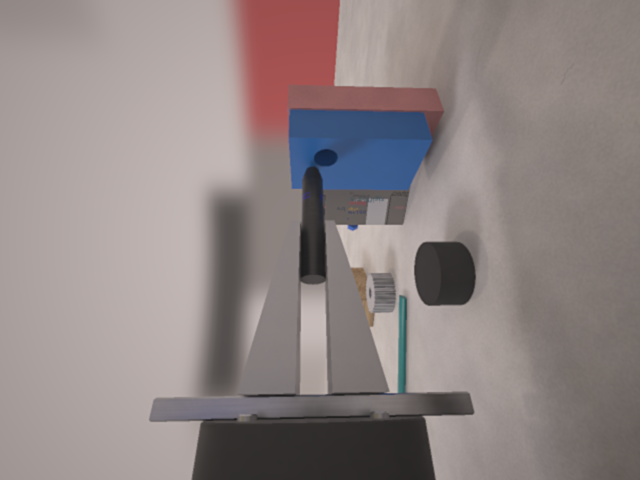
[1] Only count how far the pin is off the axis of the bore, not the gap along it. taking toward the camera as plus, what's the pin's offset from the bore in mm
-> -5.7 mm

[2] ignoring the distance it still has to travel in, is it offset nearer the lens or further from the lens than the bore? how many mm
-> further from the lens, 5.7 mm

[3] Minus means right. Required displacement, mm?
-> -6.7 mm
